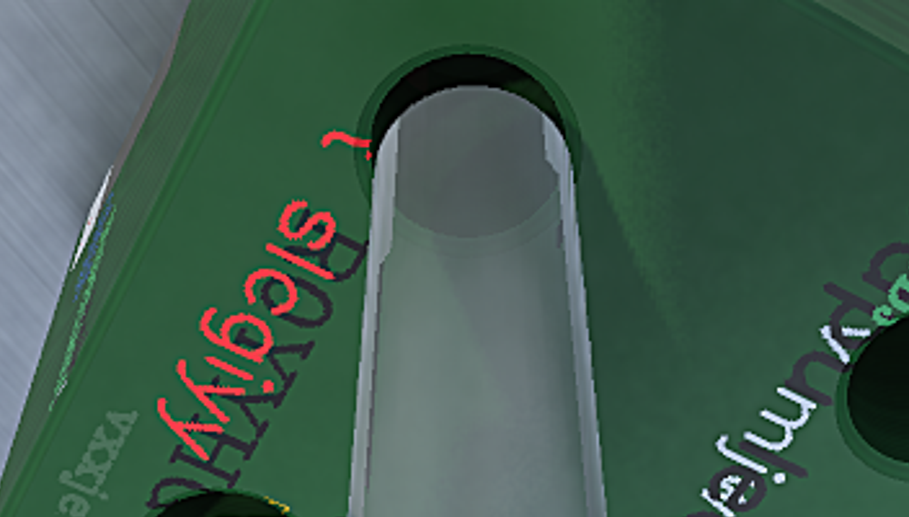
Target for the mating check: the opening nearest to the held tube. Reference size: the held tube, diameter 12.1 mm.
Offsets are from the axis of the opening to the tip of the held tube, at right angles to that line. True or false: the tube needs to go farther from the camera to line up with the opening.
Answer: True
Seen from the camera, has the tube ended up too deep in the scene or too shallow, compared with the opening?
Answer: Too shallow
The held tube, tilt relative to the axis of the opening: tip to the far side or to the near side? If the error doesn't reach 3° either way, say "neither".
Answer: neither
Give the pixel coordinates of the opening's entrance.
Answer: (468, 154)
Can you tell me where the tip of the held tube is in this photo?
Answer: (473, 173)
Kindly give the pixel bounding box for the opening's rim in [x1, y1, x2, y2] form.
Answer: [369, 60, 566, 243]
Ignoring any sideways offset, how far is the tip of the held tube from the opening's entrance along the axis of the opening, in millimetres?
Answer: 9.5 mm
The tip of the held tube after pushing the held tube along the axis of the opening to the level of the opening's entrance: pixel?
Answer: (472, 110)
